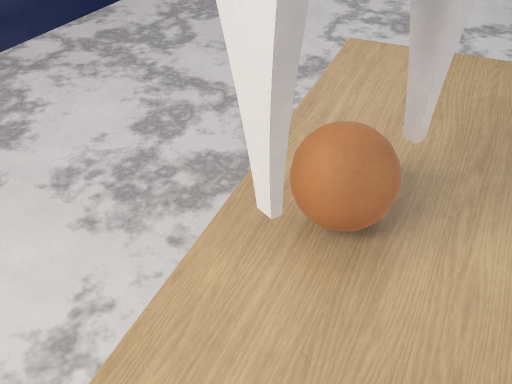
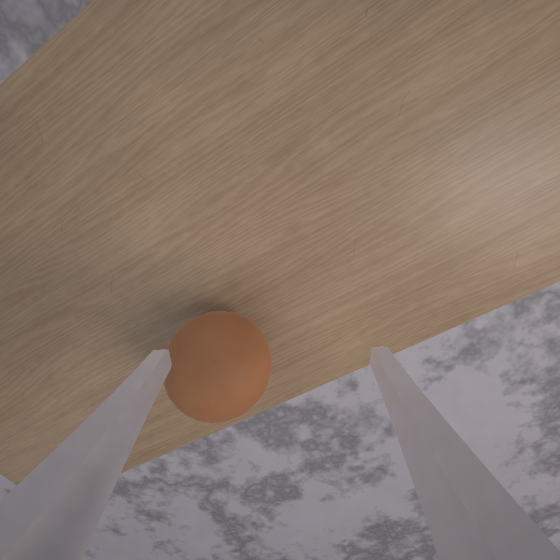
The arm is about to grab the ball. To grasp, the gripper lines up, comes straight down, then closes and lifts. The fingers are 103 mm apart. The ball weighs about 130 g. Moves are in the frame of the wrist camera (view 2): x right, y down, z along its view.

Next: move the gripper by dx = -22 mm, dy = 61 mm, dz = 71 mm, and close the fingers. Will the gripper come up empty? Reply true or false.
true
